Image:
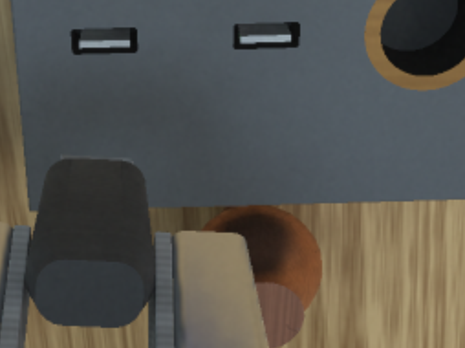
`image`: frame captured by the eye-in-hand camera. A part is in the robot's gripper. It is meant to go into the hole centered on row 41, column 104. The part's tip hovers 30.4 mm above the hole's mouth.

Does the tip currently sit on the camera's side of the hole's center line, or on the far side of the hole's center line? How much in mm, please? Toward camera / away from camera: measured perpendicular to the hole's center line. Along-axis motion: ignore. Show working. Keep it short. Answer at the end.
Tip at (95, 168), hole at (104, 41)
Gap along the axis ≈ 30.4 mm
Pushed straight in, it lands at (102, 97)
Its miss has a component of 56.4 px away from the camera
Scale that way ≈ 4.81 px/mm
Offset = 56.4 / 4.81 = 11.7 mm
Answer: Far side, 11.7 mm
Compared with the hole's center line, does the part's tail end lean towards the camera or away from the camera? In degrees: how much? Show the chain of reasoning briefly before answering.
If it were straight, the part would be seen about 27° from end-on
It's seen about 16° from end-on
Its tail end leans 27 - 16 = 11° towards the camera, so its tip points away from the camera
Answer: Towards, 11 deg
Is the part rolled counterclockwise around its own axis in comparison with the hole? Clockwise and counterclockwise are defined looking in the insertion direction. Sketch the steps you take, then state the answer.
Across its tip, its midline runs from (60, 167) to (131, 170)
Matched to the hole, that would run from (60, 170) to (131, 167)
So it's rolled about 5° clockwise
Answer: No
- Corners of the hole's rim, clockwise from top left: (70, 29), (137, 27), (138, 52), (72, 54)
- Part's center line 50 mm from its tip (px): (90, 284)
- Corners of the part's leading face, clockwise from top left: (60, 154), (132, 157), (130, 183), (59, 179)
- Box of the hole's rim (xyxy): [70, 27, 138, 54]
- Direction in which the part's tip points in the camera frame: [-0.02, -0.23, 0.97]
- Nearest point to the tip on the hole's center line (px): (98, 105)
